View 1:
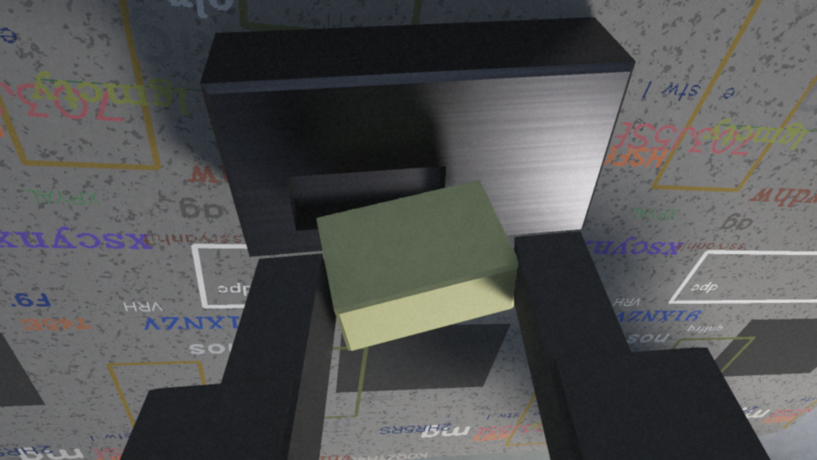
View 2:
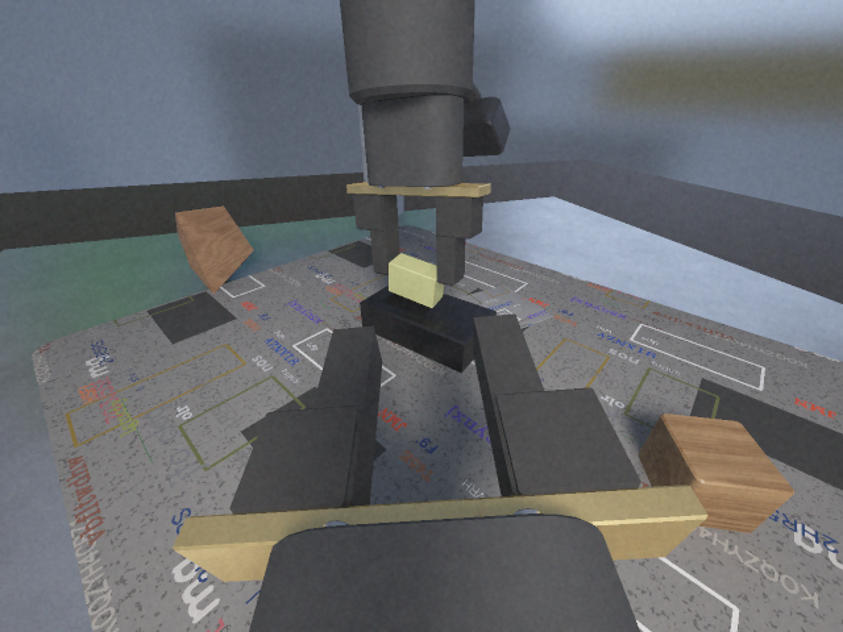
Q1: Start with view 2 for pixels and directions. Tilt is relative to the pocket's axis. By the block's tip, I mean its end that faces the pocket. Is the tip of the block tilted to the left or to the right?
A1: The tip is tilted to the left.
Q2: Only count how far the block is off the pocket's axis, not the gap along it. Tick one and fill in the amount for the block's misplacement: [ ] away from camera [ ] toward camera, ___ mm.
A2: Toward camera, 3 mm
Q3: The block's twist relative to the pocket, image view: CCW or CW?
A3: CCW
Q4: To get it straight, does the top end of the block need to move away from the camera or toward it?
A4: Away
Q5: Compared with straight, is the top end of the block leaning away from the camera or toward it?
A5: Toward
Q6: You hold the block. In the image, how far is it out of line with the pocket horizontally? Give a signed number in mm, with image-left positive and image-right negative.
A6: -7 mm
